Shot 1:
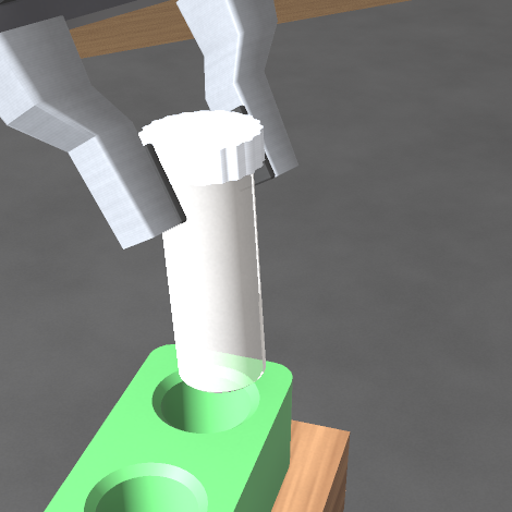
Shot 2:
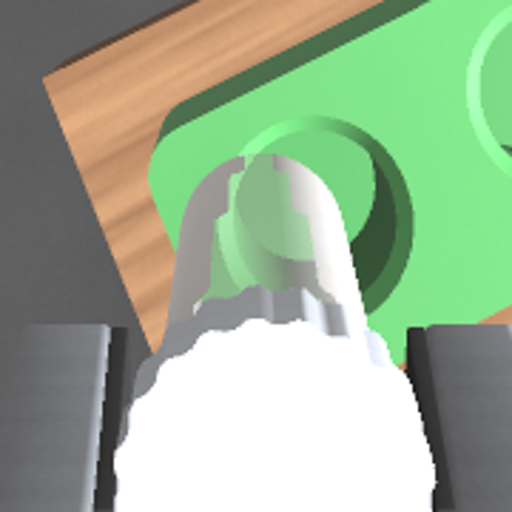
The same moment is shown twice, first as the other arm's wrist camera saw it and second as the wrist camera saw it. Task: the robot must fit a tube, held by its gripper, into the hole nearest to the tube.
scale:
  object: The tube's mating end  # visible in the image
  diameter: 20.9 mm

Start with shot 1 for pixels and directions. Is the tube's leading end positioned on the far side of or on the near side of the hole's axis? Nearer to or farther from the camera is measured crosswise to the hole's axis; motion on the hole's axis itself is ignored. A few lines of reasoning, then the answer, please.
Shot 1: tip at (222, 370), hole at (205, 397)
Shot 2: tip at (261, 238), hole at (315, 221)
Let g be the gap along the axis, d the offset away from shot 1's camera, and s the offset to the right in shot 1
s ≈ 4.2 mm
In shot 1 it looks 6.3 mm out along the axis: 0.77 g + 0.63 d - 0.01 s = 6.3
In shot 2 it looks -7.2 mm across the axis (right is positive): -0.89 d - 0.46 s = -7.2
Solving: g = 3.4 mm, d = 5.9 mm
Answer: far side
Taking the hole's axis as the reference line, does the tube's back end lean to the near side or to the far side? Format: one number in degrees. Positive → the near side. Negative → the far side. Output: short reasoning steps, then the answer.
If it were straight, the tube would be seen about 52° from end-on
It's seen about 57° from end-on
Its back end leans 57 - 52 = 5° to the far side, so its tip points to the near side
Answer: -5
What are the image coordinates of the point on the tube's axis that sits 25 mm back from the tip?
(214, 279)
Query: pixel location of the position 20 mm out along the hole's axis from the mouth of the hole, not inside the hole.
(203, 328)
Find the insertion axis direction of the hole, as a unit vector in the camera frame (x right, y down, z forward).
[-0.01, 0.83, 0.56]
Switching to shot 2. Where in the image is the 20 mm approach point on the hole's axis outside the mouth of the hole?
(327, 259)
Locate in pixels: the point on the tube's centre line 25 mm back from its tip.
(265, 317)
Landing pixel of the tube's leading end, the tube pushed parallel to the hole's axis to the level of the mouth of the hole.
(261, 231)
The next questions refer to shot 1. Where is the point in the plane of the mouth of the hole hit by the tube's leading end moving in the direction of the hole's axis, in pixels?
(222, 381)
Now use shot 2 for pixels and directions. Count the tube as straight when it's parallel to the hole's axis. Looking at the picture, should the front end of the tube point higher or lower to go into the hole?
lower
